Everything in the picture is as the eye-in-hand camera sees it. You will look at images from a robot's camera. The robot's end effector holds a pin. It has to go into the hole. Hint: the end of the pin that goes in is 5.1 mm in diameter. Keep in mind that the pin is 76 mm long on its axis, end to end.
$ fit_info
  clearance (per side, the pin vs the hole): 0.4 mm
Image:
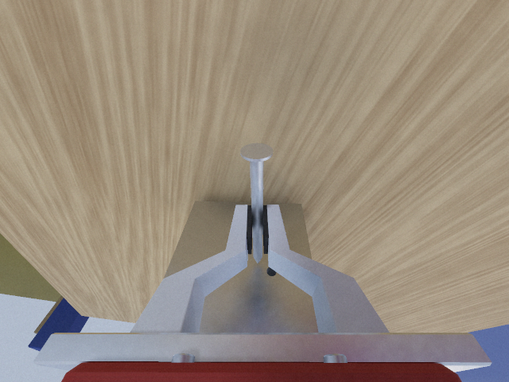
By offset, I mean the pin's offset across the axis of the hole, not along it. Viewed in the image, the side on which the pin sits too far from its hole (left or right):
Left
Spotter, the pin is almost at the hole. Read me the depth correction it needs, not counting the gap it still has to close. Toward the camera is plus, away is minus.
+3.7 mm
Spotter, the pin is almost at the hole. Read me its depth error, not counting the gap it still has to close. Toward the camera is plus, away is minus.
-3.7 mm
